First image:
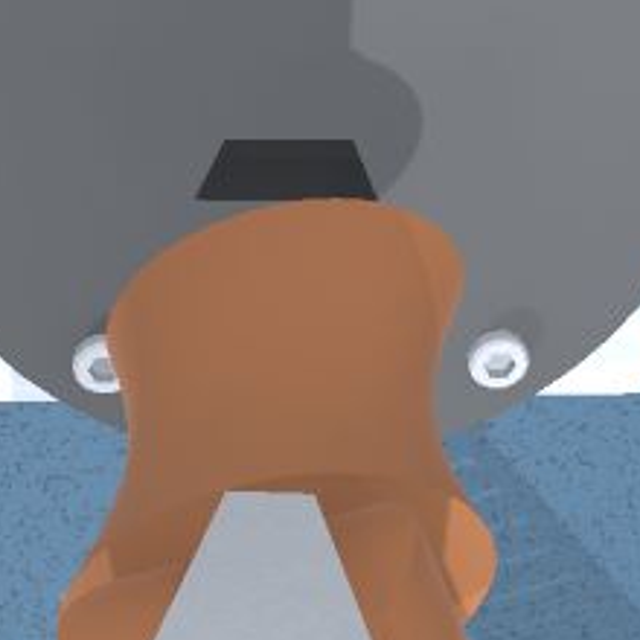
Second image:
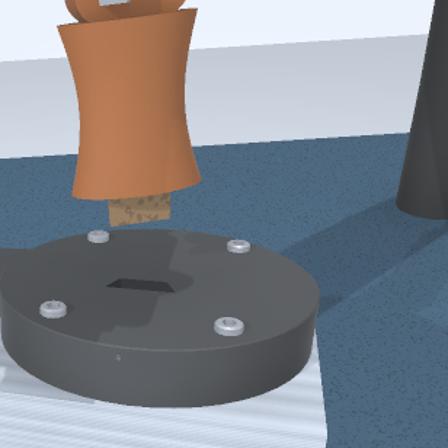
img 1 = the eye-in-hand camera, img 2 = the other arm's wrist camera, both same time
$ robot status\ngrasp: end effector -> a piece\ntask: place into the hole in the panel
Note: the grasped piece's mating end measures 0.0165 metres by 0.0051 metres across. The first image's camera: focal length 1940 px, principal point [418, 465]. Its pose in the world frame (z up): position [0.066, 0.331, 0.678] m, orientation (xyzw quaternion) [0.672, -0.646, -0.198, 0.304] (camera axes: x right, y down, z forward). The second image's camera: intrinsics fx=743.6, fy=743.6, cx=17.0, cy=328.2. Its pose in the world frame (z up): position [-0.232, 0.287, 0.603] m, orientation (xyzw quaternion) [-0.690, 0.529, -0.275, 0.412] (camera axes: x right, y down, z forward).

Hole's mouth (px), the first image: [288, 170]
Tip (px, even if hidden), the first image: [285, 261]
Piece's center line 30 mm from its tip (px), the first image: [279, 439]
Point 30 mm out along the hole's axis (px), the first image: [313, 325]
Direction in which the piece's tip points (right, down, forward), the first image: [-0.04, -0.59, 0.81]
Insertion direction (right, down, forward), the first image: [-0.13, -0.60, 0.79]
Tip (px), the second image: [138, 220]
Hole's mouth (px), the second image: [141, 284]
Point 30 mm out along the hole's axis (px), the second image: [146, 179]
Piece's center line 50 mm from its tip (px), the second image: [127, 21]
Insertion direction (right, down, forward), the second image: [0.03, 0.90, 0.44]
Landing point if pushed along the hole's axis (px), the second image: [135, 284]
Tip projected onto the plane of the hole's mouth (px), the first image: [271, 169]
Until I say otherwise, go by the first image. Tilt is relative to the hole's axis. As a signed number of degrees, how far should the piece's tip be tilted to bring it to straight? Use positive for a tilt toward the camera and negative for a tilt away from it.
+1.8°
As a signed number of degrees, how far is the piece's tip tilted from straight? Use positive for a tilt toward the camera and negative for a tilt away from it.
-1.8°
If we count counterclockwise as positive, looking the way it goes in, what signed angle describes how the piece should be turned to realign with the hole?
-22.8°
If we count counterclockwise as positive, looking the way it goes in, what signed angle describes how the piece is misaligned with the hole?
22.8°
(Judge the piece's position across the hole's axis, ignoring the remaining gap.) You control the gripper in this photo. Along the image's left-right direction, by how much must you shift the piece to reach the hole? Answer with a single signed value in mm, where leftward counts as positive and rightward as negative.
-1.7 mm
